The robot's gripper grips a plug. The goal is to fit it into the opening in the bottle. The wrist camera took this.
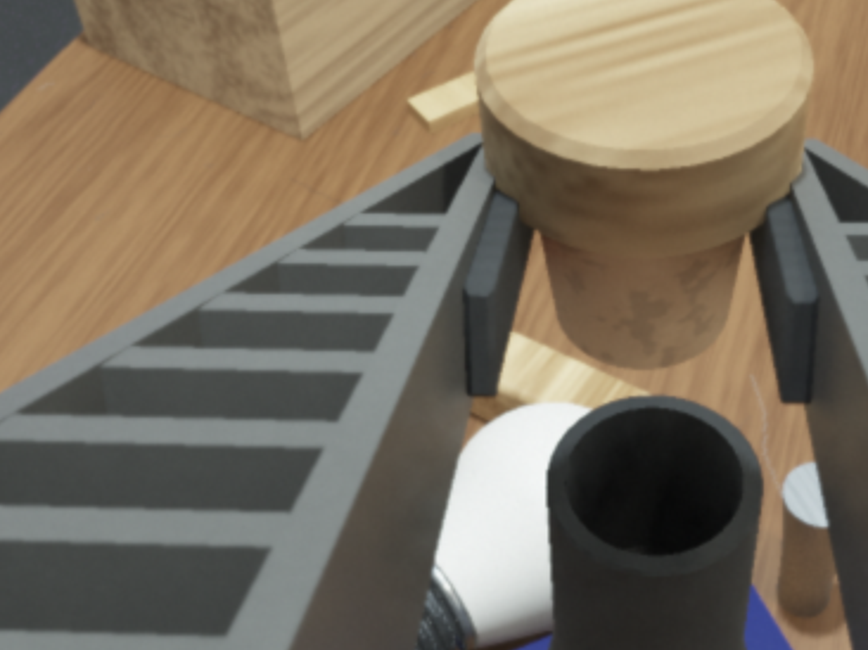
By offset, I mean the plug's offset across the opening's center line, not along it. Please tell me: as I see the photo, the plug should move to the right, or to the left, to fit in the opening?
To the right

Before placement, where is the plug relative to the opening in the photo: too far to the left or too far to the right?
It's too far to the left.
